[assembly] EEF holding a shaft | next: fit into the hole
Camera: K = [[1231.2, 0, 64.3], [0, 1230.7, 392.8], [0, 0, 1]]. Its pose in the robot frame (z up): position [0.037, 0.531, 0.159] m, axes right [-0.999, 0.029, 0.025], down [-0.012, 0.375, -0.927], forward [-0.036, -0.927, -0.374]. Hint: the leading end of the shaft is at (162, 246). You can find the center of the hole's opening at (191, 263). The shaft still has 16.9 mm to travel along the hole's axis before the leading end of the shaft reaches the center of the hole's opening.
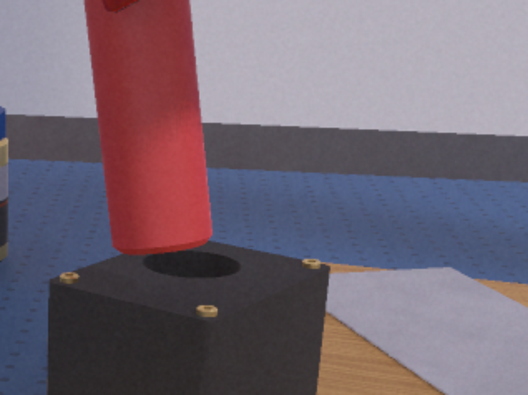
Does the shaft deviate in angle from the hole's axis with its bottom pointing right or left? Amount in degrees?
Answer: right, 9 deg
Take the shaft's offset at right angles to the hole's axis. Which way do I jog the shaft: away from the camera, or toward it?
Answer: away
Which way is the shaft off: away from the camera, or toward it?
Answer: toward
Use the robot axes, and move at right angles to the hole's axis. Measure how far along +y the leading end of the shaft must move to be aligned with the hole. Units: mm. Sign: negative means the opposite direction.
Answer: -41.3
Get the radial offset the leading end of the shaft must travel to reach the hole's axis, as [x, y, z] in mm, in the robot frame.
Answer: [-14.6, -41.3, 0.0]
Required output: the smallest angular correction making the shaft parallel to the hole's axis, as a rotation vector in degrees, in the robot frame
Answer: [-8, -8, 0]
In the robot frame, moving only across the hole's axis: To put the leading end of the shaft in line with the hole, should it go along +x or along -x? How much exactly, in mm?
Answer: -x, 14.6 mm
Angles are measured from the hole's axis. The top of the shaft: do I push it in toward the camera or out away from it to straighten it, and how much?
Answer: In toward the camera, 7 degrees
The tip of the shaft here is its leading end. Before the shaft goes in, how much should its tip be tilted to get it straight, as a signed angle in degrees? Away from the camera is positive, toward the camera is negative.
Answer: +7°
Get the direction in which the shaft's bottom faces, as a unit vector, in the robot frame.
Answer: [-0.15, 0.14, -0.98]
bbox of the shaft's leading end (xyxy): [119, 239, 206, 254]
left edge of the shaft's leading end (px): (120, 251)
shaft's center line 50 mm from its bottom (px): (144, 71)
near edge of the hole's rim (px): (191, 277)
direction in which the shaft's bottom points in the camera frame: [0.12, 0.96, 0.24]
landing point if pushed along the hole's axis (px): (159, 301)
